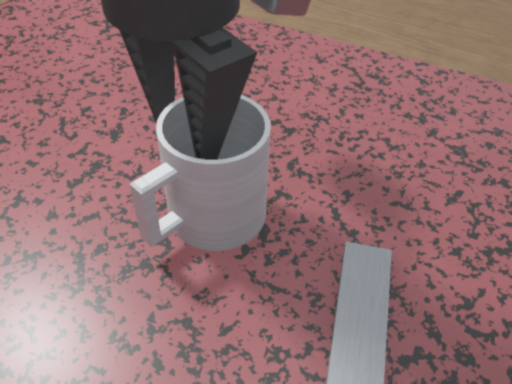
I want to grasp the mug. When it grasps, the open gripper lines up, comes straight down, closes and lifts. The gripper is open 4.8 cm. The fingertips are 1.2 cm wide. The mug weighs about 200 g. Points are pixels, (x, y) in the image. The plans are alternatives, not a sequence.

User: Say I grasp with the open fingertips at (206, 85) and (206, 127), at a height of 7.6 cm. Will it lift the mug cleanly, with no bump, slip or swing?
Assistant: Yes.

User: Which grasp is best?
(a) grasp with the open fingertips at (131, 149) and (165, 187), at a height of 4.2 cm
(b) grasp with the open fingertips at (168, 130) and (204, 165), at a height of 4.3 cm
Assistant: (b)

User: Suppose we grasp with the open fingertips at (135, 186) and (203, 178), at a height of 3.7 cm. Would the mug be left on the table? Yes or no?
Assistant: No

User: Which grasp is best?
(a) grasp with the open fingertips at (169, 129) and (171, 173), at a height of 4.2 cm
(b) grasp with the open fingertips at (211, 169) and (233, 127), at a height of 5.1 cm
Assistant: (b)
